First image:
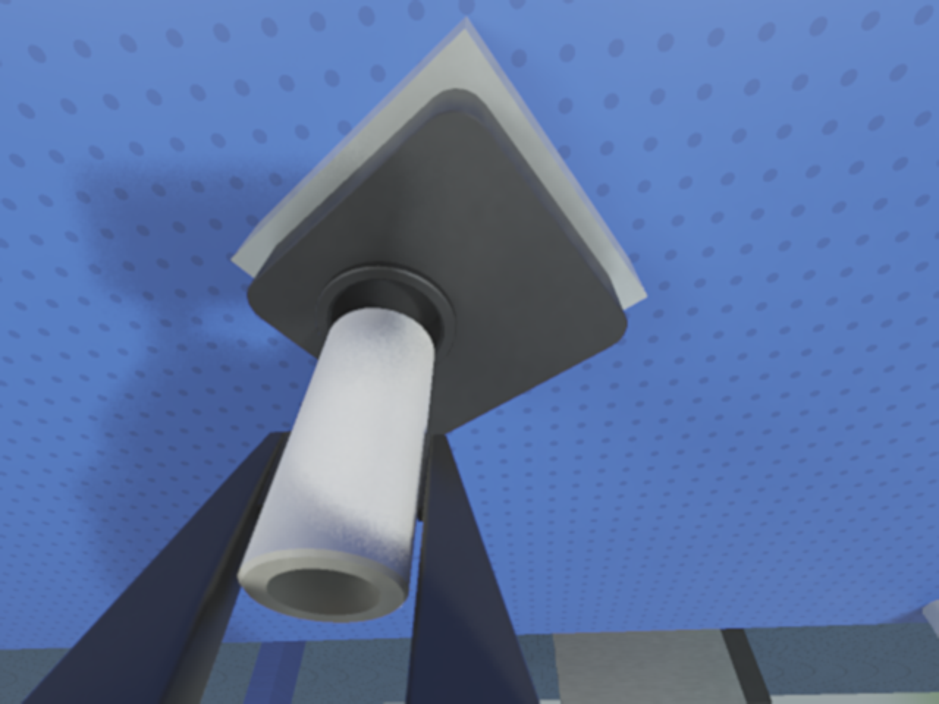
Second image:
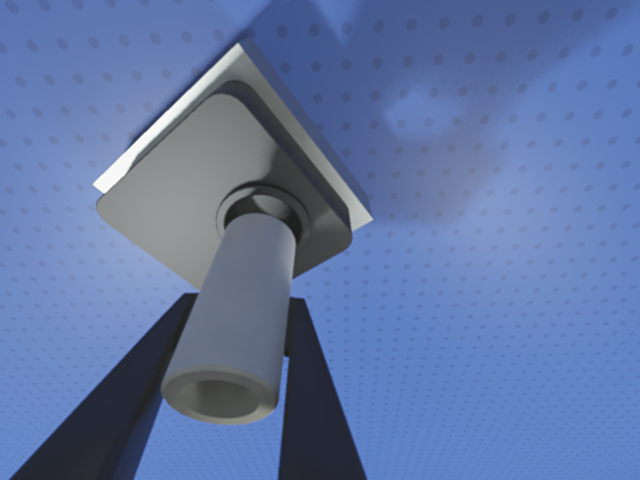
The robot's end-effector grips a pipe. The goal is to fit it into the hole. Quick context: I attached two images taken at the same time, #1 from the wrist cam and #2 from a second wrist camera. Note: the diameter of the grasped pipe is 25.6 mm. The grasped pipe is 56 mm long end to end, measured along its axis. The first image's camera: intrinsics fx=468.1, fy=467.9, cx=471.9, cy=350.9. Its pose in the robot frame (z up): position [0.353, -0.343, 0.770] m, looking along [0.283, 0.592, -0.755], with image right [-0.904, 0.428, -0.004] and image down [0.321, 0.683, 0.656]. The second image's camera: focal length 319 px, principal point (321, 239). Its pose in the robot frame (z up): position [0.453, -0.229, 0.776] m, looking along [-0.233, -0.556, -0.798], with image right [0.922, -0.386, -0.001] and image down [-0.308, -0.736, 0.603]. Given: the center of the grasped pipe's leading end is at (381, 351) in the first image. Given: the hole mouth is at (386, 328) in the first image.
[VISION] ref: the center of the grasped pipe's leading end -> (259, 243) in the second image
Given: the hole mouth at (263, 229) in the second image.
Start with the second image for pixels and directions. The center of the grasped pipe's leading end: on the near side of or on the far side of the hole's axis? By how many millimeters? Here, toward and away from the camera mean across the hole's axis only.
0 mm

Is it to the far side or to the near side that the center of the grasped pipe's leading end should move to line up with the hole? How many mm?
0 mm

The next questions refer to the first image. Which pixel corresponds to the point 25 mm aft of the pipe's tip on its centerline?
(362, 432)

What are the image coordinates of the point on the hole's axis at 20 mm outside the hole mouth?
(373, 383)

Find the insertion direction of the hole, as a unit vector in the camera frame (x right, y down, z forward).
[0.00, -0.66, 0.75]

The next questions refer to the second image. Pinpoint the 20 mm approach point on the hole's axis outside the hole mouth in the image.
(254, 263)

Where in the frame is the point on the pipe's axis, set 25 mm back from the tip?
(246, 295)

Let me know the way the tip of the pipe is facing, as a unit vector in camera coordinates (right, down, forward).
[0.00, -0.60, 0.80]

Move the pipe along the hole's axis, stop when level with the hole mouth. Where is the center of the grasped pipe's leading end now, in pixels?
(263, 229)

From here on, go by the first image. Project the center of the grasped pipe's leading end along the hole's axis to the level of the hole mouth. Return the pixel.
(386, 328)

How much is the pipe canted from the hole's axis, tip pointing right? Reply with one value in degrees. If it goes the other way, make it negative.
0
